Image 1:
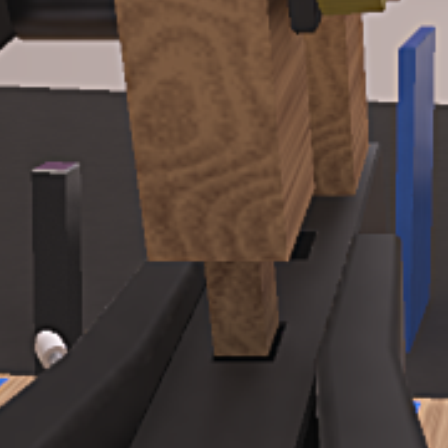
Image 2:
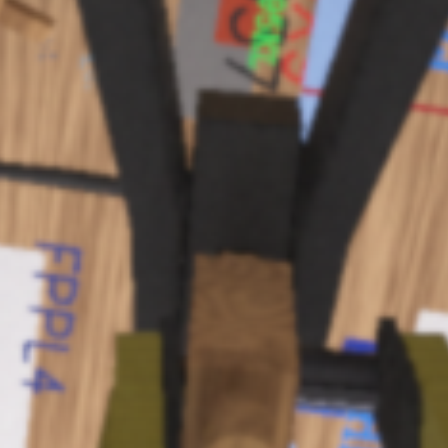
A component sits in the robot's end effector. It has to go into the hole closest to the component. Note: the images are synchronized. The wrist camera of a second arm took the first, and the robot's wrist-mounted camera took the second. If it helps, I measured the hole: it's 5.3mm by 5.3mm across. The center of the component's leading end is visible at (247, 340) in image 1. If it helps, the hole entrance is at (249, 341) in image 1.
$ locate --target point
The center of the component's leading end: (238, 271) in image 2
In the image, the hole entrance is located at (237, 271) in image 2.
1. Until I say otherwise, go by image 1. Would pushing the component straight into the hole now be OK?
Yes. It's lined up and straight, so guide it straight in.

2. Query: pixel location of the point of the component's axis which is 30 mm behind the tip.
(217, 28)

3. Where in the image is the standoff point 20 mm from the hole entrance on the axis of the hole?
(230, 140)

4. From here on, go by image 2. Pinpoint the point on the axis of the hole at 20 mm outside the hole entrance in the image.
(237, 328)

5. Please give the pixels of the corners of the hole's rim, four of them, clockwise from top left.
(218, 249), (259, 253), (256, 292), (215, 288)

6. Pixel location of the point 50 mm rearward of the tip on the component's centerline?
(238, 439)

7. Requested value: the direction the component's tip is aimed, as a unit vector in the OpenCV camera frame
[0.06, -0.28, 0.96]

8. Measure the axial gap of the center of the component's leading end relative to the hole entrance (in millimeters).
0 mm

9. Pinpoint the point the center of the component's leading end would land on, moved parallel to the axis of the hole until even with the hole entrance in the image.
(238, 270)

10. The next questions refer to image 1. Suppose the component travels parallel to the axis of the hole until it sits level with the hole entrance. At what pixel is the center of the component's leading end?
(247, 341)
